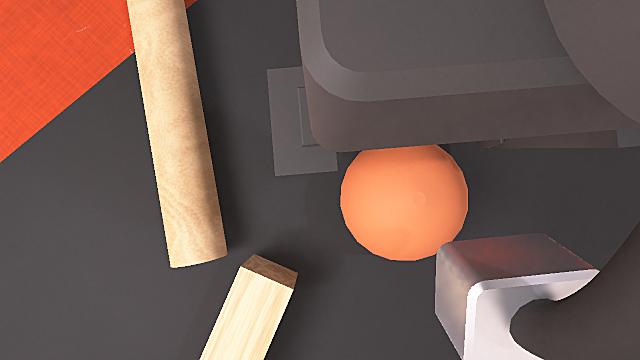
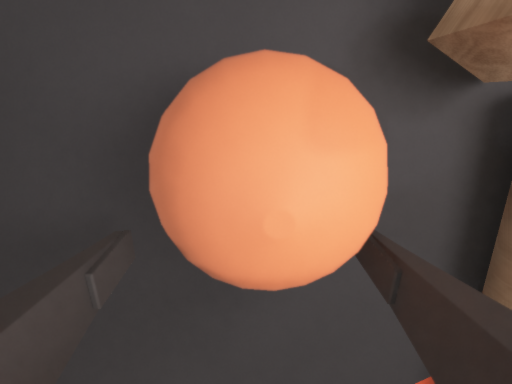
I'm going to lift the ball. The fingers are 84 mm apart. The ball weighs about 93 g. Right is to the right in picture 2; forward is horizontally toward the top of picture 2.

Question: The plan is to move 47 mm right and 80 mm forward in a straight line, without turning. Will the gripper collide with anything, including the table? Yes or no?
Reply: Yes
